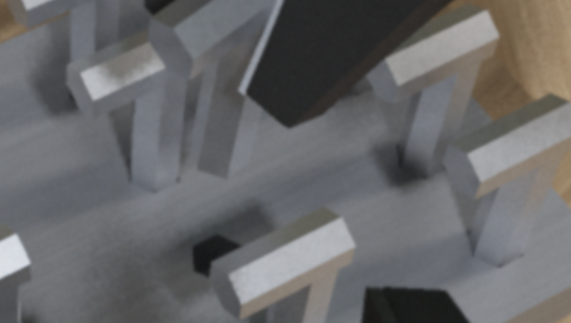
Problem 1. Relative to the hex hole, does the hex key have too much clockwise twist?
No.
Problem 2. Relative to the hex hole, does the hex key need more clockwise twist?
Yes.
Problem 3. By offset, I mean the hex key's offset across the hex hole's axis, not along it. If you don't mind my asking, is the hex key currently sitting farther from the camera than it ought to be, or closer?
closer
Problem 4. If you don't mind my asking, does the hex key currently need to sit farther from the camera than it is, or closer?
farther
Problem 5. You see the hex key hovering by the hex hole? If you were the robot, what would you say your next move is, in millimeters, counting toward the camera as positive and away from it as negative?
-1.5 mm
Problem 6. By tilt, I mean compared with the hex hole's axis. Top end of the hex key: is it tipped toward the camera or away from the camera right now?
toward
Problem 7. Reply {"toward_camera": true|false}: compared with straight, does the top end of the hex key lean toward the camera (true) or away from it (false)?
{"toward_camera": true}
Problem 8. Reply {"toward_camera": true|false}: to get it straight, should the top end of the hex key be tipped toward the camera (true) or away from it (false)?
{"toward_camera": false}
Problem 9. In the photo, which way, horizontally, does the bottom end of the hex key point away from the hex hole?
Left
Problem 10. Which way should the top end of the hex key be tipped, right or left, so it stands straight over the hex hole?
It should be tipped left.
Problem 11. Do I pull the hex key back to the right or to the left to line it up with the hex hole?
right
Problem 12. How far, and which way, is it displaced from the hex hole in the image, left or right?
1.8 mm left
